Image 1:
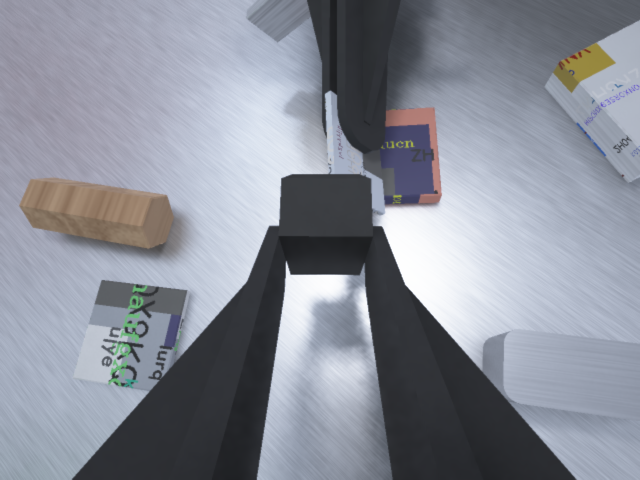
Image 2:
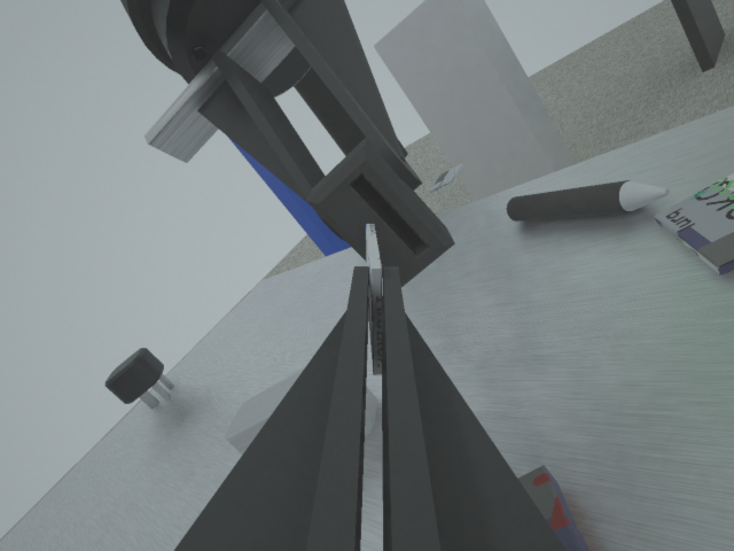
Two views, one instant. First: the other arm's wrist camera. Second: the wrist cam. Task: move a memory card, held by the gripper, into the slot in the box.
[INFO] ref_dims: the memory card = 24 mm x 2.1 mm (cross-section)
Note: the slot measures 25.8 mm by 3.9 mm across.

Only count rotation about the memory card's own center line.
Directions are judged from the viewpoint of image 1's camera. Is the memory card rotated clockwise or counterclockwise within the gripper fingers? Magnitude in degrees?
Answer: 2 deg clockwise
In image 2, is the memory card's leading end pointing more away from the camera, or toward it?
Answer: away
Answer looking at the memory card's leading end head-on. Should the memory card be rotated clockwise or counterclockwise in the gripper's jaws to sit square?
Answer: counterclockwise
